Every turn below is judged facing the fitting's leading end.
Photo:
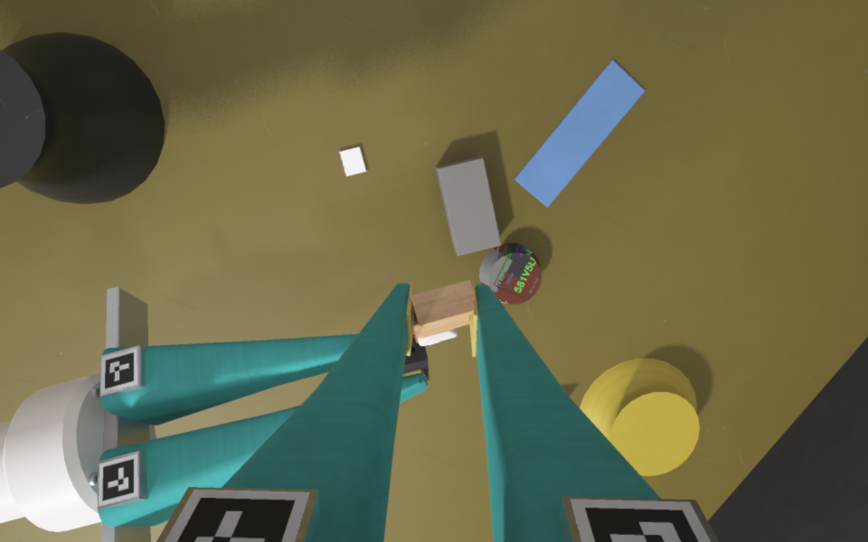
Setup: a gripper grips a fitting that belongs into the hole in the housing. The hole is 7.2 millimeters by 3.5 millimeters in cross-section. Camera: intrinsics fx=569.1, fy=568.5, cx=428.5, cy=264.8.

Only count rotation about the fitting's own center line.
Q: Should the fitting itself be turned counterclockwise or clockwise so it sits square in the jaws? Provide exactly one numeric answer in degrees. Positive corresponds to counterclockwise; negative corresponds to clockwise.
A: 17.9
